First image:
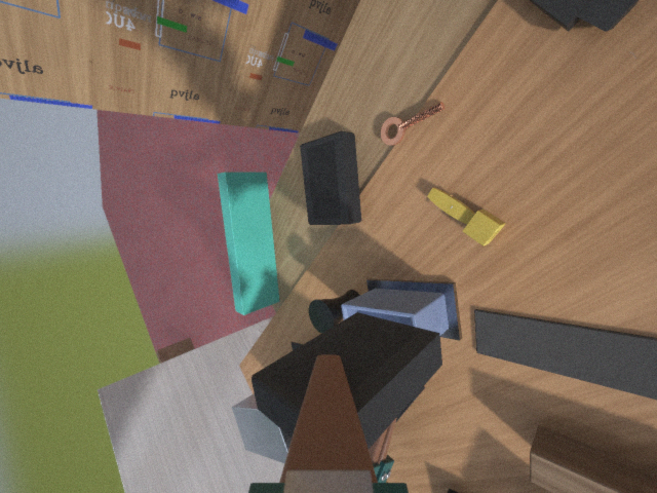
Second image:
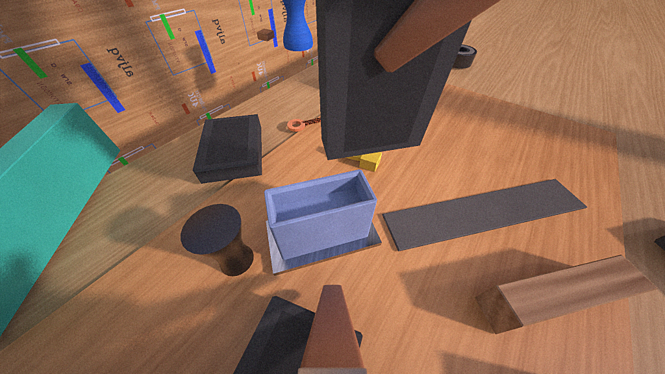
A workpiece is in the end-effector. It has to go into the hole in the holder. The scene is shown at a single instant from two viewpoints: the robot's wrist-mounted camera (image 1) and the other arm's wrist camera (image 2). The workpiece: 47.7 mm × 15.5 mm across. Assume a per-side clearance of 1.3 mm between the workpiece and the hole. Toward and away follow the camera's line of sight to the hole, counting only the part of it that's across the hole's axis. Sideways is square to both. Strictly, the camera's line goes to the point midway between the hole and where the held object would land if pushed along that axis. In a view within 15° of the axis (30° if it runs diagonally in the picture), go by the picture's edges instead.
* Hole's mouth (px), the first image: [376, 327]
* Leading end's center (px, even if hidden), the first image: [396, 334]
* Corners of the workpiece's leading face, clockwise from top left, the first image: [360, 313], [438, 333], [440, 360], [363, 335]
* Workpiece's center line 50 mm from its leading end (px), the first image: [326, 390]
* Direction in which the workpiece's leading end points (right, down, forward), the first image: [0.71, -0.23, 0.67]
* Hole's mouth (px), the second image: [319, 195]
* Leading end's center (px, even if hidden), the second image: [369, 144]
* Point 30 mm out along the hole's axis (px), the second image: [317, 153]
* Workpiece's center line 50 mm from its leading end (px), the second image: [389, 35]
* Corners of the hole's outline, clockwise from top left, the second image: [270, 193], [357, 173], [369, 197], [275, 220]
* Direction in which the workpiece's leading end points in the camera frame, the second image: [0.00, 0.60, 0.80]
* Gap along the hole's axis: 21.0 mm
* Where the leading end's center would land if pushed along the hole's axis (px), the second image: [365, 172]
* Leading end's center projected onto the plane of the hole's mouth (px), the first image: [416, 319]
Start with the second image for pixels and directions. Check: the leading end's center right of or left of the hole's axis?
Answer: Right
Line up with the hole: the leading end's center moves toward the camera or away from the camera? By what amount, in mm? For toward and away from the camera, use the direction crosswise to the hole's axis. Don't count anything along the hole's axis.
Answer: Toward, 19.2 mm
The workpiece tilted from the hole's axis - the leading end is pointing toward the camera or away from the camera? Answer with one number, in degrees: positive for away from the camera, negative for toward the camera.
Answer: 3.0
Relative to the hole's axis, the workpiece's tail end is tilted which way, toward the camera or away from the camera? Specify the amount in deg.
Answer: Toward, 3.0°
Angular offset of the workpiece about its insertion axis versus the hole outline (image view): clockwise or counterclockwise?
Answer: clockwise
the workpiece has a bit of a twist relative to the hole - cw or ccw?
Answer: cw
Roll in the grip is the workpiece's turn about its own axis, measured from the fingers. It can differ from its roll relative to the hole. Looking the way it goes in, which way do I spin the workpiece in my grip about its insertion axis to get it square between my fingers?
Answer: Clockwise
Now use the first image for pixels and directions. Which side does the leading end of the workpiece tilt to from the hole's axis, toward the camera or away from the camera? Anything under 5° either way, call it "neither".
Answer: neither
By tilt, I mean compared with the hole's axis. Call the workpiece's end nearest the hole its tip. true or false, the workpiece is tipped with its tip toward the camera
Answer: true
